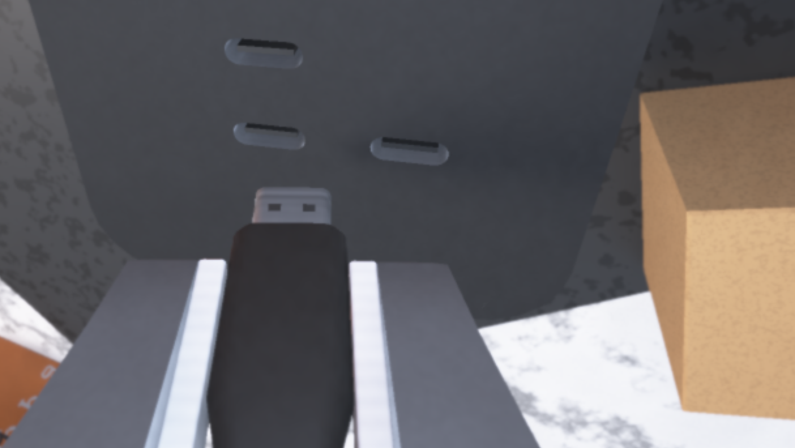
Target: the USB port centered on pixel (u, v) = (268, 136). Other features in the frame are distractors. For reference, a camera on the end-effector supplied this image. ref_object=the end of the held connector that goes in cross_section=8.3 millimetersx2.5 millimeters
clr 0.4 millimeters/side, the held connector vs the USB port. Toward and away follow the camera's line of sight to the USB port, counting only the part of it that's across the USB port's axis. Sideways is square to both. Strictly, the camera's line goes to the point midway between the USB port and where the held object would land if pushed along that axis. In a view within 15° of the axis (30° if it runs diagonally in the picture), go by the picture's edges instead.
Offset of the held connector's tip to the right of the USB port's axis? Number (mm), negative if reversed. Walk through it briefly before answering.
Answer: Leading end at (293, 194), USB port at (268, 136)
Gap along the axis ≈ 7.8 mm
Pushed straight in, it lands at (308, 153)
Its miss has a component of 42.9 px to the right
Scale that way ≈ 8.16 px/mm
Offset = 42.9 / 8.16 = 5.3 mm
So: 5.3

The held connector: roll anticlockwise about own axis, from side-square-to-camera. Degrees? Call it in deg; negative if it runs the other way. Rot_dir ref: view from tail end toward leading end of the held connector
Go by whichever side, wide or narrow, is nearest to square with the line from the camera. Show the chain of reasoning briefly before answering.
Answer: Across its leading end, its midline runs from (256, 193) to (330, 194)
Square to the camera, that would run from (256, 192) to (330, 196)
So it's rolled about 4° anticlockwise
So: 4

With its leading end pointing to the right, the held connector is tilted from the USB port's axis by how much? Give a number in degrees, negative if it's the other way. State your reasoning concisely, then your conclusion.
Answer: Leading end at (293, 194)
20 mm back along its center line: (283, 362)
If it were straight, that would be at (236, 350)
The difference has a component of 47.8 px to the right
At about 12.1 px/mm, that's 47.8 / 12.1 = 4.0 mm
Its tail end leans asin(4.0 / 20) = 12° that way, so its leading end points to the left
So: -12
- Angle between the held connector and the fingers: 0°
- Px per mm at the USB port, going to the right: 8.2
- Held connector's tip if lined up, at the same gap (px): (250, 175)
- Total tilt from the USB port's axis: 11°
